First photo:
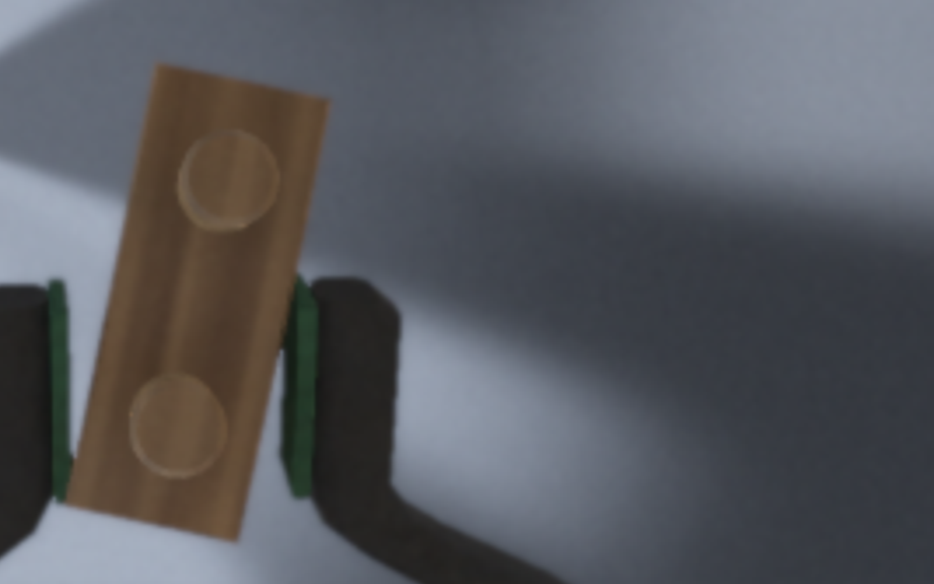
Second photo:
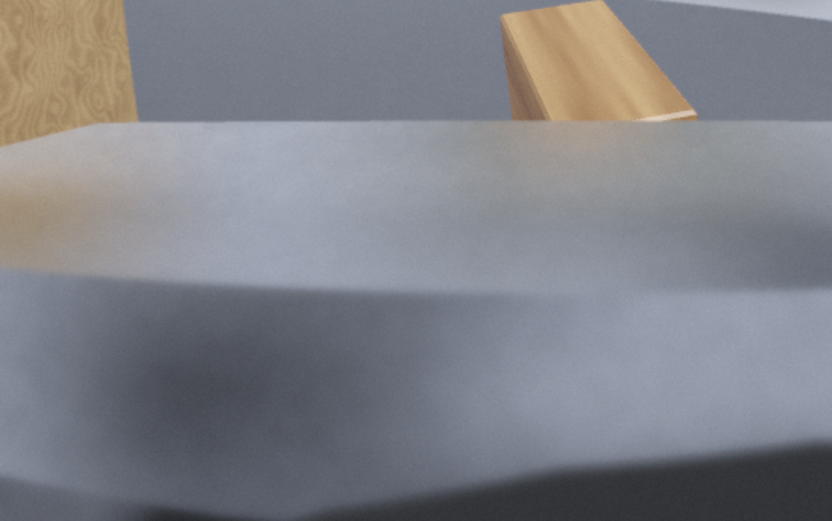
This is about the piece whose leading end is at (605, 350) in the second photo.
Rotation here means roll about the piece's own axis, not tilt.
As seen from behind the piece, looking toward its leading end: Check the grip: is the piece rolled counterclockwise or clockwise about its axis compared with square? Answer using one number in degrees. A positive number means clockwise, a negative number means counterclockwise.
-13
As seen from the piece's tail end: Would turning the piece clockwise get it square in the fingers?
yes
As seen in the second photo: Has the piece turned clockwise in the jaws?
no
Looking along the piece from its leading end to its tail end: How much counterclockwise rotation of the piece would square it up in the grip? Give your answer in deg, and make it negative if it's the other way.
13
